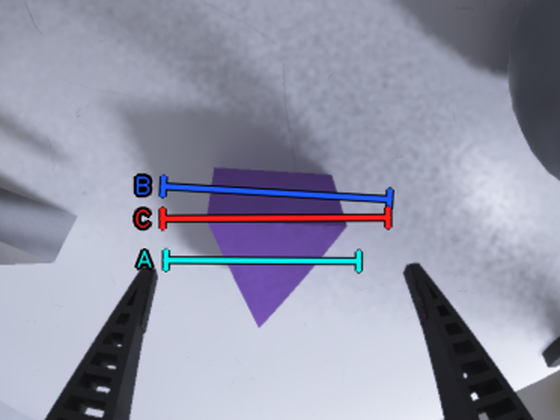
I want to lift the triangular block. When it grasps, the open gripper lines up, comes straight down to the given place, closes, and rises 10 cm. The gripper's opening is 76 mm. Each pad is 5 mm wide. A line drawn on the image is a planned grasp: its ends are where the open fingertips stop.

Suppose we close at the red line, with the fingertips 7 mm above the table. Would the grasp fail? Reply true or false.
false
